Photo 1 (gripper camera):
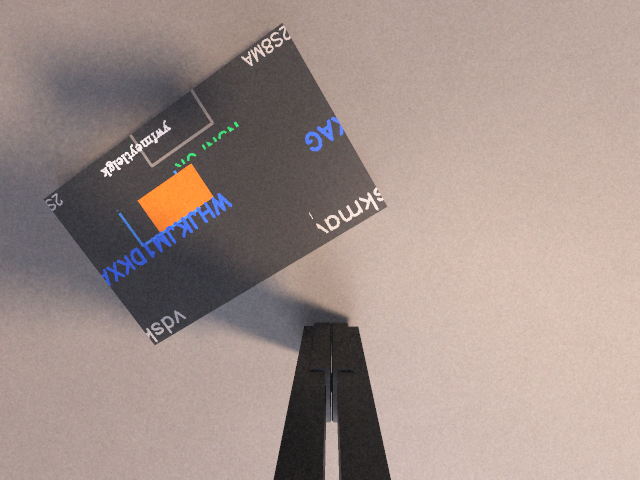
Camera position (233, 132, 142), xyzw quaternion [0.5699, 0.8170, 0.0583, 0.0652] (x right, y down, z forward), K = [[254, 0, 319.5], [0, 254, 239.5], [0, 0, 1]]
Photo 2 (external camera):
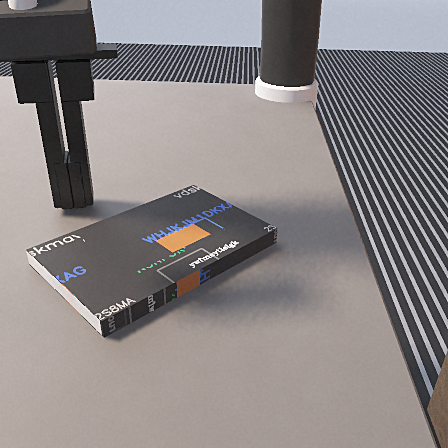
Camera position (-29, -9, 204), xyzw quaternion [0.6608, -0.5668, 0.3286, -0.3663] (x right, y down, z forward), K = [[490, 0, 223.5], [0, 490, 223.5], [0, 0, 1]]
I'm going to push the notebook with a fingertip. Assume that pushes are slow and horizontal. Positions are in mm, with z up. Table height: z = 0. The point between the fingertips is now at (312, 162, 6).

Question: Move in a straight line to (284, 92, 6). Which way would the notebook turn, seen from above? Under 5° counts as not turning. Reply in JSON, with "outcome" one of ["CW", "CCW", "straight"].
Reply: {"outcome": "CW"}

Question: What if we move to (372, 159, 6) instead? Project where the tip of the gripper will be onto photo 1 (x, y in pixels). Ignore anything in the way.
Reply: (292, 422)

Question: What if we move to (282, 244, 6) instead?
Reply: (484, 345)

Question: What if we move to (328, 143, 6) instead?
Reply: (291, 355)
